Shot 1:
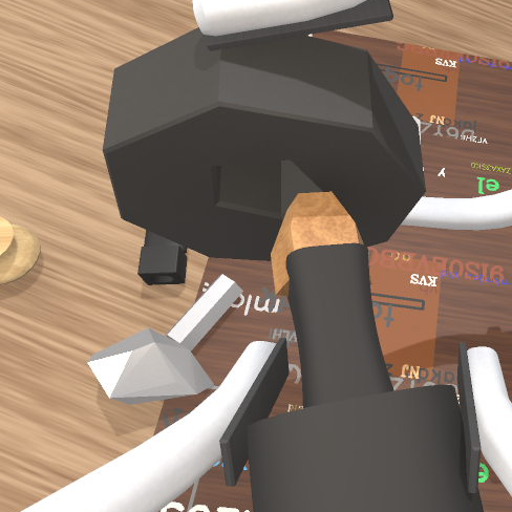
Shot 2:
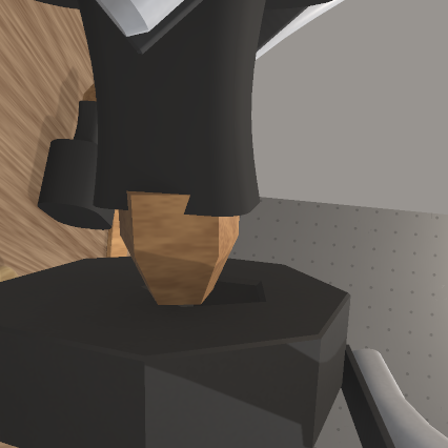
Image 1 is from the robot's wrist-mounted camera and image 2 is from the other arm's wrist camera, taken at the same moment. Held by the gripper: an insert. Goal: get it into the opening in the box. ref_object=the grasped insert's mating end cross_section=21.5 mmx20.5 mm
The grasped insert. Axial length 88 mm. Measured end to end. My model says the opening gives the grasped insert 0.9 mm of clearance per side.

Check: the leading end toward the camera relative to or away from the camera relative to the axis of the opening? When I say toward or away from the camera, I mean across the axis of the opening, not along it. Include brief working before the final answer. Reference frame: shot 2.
Shot 2: leading end at [180, 293], opening at [208, 288]
Shot 1: leading end at [313, 203], opening at [266, 191]
Let g be the gap along the axis, d the offset away from shot 2's camera, and s the offset to the right in shot 2
s ≈ -5.4 mm
In shot 2 it looks -1.1 mm out along the axis: 0.96 g + 0.26 d + 0.01 s = -1.1
In shot 1 it looks 10.4 mm across the axis (right is positive): -0.94 d - 0.34 s = 10.4
Solving: g = 1.4 mm, d = -9.1 mm
Answer: Toward
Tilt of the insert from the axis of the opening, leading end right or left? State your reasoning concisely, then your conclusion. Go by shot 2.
Leading end at [180, 293]
30 mm back along its center line: [175, 121]
If it were straight, that would be at [181, 121]
The difference has a component of 5.1 px left
At about 6.1 px/mm, that's 5.1 / 6.1 = 0.8 mm
Its rear end leans asin(0.8 / 30) = 2° that way, so its leading end points right
Answer: Right
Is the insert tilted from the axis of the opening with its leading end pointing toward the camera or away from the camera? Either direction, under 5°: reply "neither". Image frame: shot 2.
Away
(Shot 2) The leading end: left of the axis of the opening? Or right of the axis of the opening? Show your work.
Leading end at [180, 293], opening at [208, 288]
Gap along the axis ≈ 1.4 mm
Pushed straight in, it lands at [180, 301]
Its miss has a component of 28.0 px left
Scale that way ≈ 5.21 px/mm
Offset = 28.0 / 5.21 = 5.4 mm
Answer: Left
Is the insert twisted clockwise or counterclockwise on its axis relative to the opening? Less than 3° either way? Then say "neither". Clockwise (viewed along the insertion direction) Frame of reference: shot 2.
Clockwise
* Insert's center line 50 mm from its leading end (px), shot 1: [349, 424]
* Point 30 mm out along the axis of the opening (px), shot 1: [265, 321]
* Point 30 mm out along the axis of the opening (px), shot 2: [211, 133]
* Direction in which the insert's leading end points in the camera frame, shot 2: [-0.01, 0.94, 0.35]
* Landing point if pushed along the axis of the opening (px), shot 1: [313, 198]
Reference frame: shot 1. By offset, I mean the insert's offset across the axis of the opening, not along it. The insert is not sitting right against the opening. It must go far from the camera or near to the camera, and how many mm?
Near to the camera, by 2.5 mm.
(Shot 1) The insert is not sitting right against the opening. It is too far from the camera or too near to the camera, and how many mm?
Too far from the camera, by 2.5 mm.
